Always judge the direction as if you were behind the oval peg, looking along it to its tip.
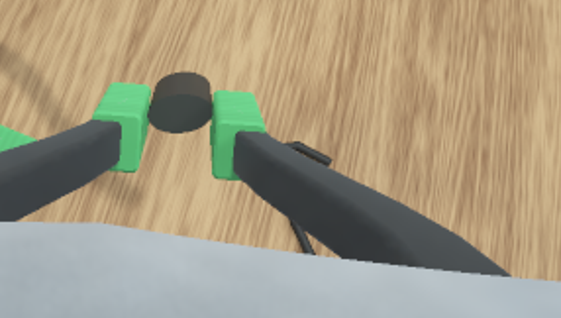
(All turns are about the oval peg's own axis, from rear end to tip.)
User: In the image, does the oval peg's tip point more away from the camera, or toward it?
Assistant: away

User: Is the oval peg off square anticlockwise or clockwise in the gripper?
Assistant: anticlockwise

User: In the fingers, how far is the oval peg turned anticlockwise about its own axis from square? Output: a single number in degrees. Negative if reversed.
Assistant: 10
